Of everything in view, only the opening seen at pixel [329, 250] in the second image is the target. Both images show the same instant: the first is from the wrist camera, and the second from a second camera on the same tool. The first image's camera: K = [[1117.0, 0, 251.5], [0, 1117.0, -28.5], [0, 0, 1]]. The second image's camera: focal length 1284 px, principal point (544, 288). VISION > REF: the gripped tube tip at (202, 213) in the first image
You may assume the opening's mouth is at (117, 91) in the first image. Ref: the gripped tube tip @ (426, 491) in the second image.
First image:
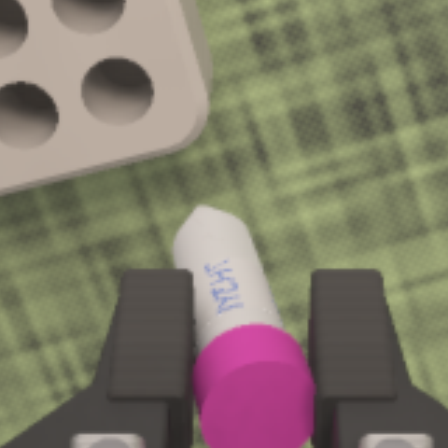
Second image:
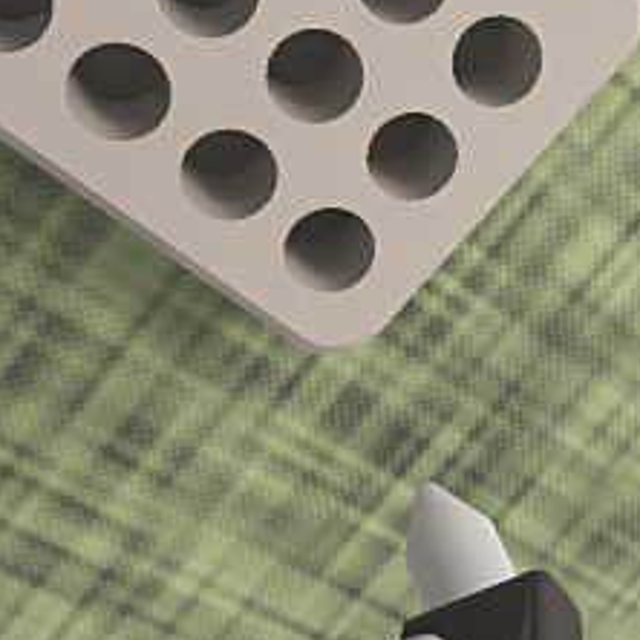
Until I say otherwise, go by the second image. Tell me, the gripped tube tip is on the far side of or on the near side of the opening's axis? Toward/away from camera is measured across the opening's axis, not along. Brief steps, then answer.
The second image: tip at (426, 491), opening at (329, 250)
The first image: tip at (202, 213), opening at (117, 91)
Let g be the gap along the axis, d the offset away from the second image's camera, and s the offset to the right in the second image
s ≈ 0.4 mm
In the second image it looks 30.7 mm out along the axis: 0.39 g + 0.92 d = 30.7
In the first image it looks 16.9 mm across the axis (right is positive): 1.0 d - 0.07 s = 16.9
Solving: g = 38.8 mm, d = 16.9 mm
Answer: Far side

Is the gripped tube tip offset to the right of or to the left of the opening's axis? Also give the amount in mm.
Right, 0.4 mm

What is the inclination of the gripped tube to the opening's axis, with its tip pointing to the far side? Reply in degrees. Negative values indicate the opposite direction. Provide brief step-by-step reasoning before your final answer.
If it were straight, the gripped tube would be seen about 34° from end-on
It's seen about 45° from end-on
Its back end leans 45 - 34 = 11° to the far side, so its tip points to the near side
Answer: -11
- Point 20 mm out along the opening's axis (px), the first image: (102, 136)
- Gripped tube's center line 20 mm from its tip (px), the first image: (224, 289)
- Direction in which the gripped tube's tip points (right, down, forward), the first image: [-0.18, -0.27, 0.95]
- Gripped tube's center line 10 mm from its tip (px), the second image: (451, 549)
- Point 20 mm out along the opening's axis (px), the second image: (352, 308)
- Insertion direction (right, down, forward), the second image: [-0.29, -0.39, 0.88]
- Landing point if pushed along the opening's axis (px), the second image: (371, 350)
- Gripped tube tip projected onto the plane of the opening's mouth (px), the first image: (211, 112)
